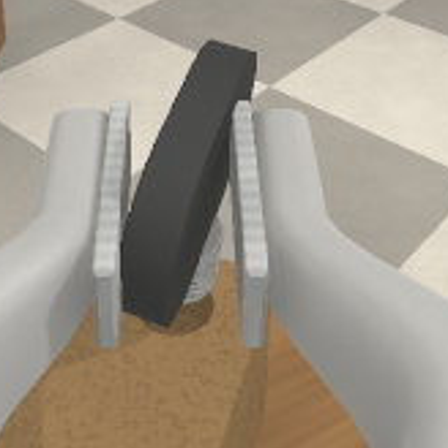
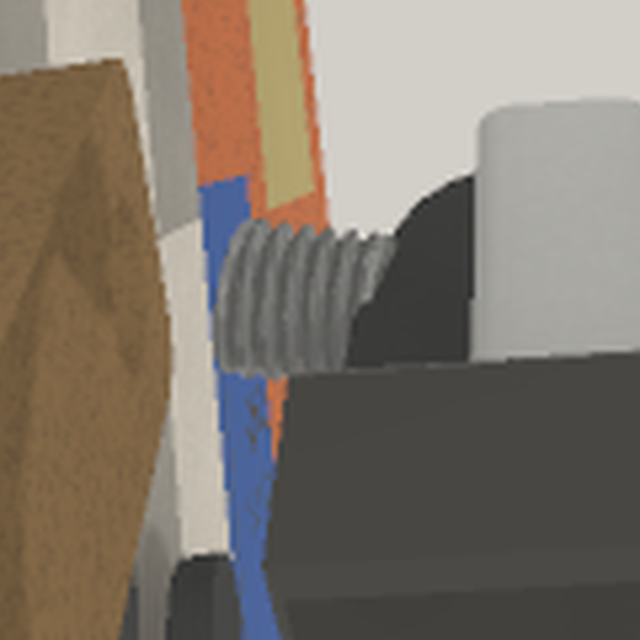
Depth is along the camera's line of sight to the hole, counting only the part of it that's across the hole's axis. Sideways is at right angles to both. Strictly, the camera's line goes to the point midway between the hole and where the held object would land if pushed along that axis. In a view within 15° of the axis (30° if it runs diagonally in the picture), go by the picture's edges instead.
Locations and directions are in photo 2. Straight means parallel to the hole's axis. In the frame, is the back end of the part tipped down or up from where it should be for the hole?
down
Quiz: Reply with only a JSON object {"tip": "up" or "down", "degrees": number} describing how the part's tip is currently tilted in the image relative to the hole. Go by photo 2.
{"tip": "up", "degrees": 14}
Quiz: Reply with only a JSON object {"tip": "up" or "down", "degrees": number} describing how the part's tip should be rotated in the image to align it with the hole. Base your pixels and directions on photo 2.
{"tip": "down", "degrees": 14}
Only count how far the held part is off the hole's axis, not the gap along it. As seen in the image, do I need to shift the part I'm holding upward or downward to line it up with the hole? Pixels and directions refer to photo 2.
upward
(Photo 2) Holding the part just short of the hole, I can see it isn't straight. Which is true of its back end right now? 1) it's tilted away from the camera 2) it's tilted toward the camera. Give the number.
2
